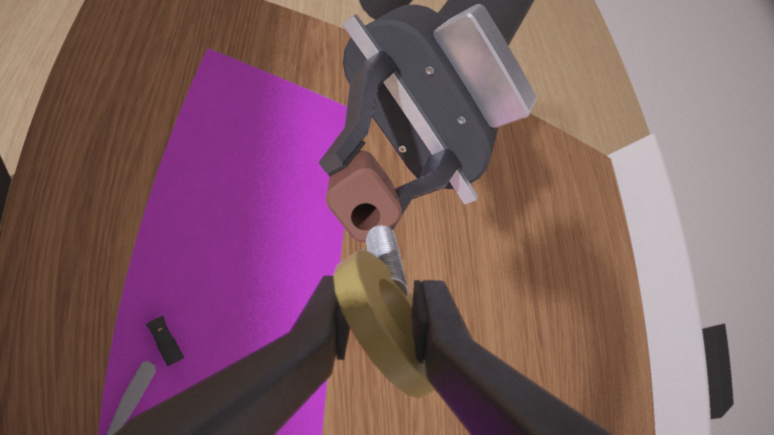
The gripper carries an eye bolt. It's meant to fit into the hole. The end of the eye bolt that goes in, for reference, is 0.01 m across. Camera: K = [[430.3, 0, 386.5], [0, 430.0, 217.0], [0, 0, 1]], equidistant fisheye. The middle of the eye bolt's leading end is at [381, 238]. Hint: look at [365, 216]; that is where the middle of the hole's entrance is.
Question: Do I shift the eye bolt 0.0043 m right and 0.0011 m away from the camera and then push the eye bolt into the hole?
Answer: No. That move goes the wrong way. Move the eye bolt 0.0043 m left and 0.0011 m away from the camera. Then push it straight in.
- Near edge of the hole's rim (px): [363, 203]
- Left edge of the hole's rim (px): [350, 218]
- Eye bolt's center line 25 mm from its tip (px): [387, 276]
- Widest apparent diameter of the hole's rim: 29 px
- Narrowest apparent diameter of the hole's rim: 27 px
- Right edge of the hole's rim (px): [380, 214]
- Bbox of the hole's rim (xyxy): [350, 203, 380, 230]
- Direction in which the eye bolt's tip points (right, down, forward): [-0.08, -0.37, 0.93]
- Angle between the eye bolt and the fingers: 10.0°
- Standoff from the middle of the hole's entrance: 0.0238 m
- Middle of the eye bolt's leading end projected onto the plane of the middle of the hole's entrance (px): [376, 212]
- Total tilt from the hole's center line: 0.4°
